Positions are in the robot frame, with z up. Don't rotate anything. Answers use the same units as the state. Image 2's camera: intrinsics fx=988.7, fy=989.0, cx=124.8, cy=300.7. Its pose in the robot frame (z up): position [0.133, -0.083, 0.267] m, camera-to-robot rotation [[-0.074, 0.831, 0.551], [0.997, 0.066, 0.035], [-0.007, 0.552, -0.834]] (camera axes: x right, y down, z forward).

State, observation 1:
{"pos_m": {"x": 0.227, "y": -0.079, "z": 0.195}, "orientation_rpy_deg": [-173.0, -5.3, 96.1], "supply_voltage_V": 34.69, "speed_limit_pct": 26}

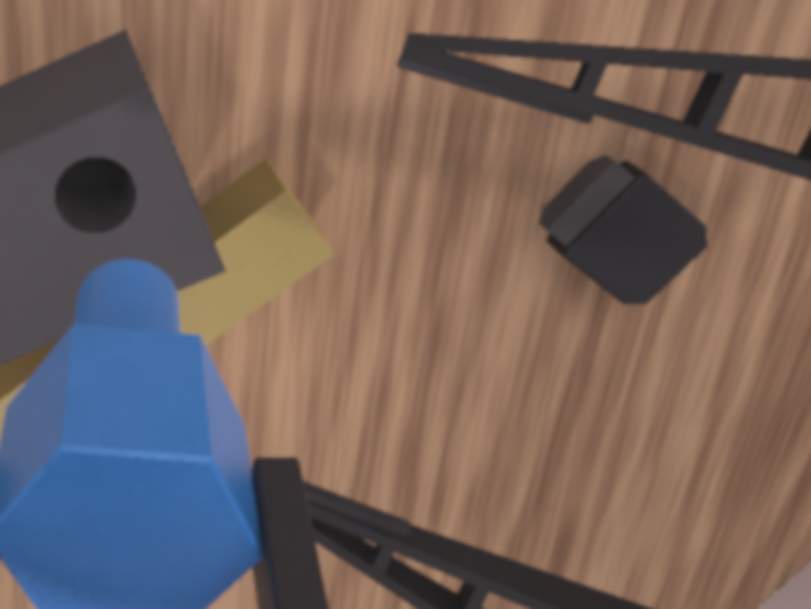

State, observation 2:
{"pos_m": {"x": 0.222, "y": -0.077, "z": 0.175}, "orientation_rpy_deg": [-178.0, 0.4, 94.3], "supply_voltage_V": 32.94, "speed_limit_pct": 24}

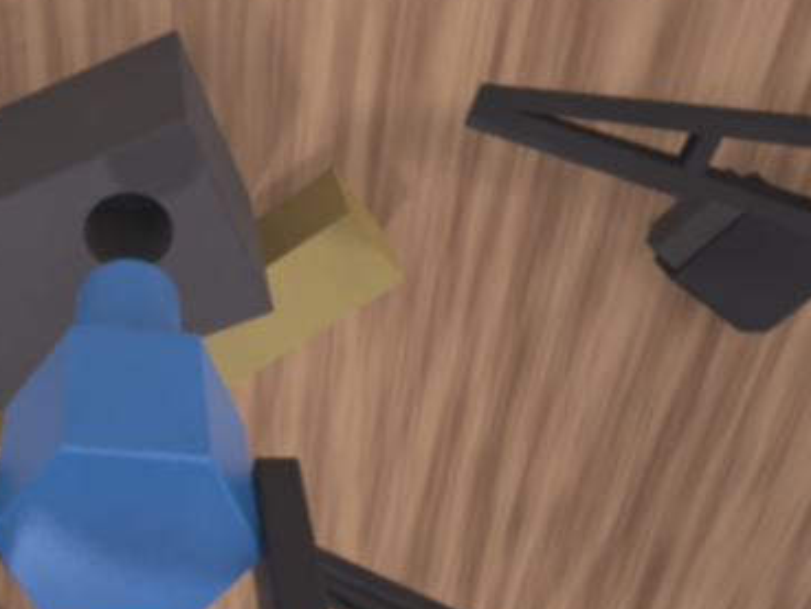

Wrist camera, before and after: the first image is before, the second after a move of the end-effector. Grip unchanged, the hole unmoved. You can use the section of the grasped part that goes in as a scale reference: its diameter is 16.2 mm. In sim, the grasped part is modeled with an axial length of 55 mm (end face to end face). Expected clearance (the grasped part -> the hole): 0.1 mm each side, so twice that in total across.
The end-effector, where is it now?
{"x": 0.222, "y": -0.077, "z": 0.175}
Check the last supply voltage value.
32.94 V
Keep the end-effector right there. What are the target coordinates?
{"x": 0.222, "y": -0.077, "z": 0.175}
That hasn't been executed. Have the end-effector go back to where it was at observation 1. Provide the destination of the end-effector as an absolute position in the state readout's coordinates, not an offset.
{"x": 0.227, "y": -0.079, "z": 0.195}
